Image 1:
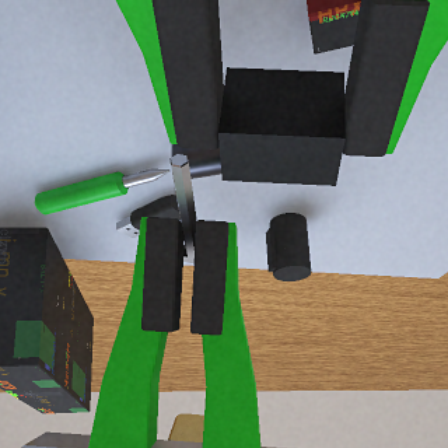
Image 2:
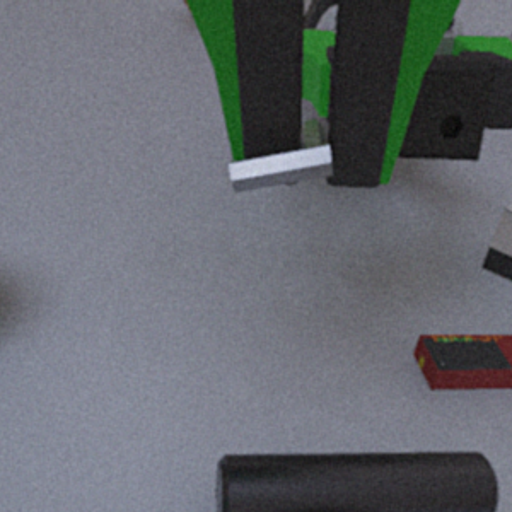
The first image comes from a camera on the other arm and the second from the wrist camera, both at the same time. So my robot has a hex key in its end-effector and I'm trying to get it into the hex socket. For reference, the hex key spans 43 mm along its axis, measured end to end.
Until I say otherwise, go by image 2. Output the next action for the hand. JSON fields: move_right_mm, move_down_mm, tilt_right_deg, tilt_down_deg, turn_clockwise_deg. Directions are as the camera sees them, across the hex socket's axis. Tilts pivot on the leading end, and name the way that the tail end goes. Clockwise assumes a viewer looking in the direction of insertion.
{"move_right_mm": 31.8, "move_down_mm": 0.2, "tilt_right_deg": 0, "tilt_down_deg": 3, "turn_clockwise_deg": 12}

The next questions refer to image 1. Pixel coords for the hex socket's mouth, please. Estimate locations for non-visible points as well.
[302, 148]

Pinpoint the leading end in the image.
[179, 159]

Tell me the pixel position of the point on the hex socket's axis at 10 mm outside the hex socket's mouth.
[299, 177]

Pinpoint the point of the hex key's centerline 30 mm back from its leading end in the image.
[191, 235]

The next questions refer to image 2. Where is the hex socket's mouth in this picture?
[451, 126]

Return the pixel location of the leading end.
[312, 130]

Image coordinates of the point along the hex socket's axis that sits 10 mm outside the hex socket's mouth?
[460, 135]

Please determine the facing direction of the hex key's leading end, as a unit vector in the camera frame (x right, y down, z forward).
[0.02, -0.51, 0.86]

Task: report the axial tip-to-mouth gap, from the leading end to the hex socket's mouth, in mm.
6.4 mm

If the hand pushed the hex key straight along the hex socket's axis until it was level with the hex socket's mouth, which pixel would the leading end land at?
[312, 125]

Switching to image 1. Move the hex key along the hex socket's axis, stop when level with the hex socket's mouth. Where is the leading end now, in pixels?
[175, 140]
